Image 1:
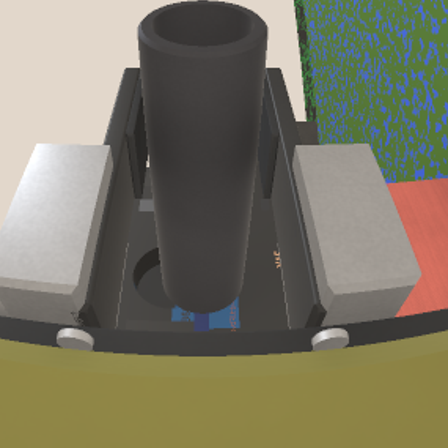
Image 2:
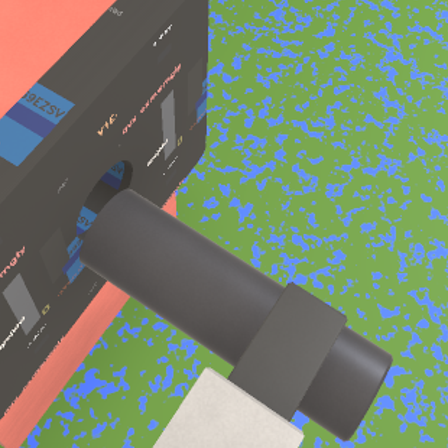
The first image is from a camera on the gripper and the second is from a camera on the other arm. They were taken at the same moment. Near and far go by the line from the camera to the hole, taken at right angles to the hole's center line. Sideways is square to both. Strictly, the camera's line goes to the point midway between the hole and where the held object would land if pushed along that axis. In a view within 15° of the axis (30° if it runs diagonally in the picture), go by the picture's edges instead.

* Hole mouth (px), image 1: [172, 274]
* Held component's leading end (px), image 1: [202, 279]
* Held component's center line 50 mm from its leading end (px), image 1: [202, 180]
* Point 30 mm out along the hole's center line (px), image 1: [165, 221]
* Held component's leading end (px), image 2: [107, 226]
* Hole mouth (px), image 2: [105, 200]
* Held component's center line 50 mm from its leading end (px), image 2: [235, 310]
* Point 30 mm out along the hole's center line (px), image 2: [183, 248]
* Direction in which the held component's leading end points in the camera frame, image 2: [-0.83, -0.48, 0.28]
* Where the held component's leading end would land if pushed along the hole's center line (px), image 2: [102, 223]
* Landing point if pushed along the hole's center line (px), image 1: [202, 282]
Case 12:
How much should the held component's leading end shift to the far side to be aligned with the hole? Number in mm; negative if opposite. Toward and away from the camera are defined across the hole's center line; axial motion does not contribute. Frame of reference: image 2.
-9.4
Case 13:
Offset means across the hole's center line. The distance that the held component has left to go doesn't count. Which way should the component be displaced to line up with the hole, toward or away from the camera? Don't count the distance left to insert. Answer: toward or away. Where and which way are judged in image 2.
toward
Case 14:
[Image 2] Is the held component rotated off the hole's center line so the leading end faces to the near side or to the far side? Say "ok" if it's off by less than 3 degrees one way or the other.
ok
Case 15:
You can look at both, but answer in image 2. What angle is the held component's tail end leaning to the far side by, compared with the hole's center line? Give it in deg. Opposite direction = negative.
0.9
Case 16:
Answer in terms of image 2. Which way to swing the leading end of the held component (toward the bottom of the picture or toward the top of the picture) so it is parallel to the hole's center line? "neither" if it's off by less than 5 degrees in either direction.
neither
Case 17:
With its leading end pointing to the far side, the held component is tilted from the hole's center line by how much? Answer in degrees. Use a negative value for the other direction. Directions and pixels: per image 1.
1.0
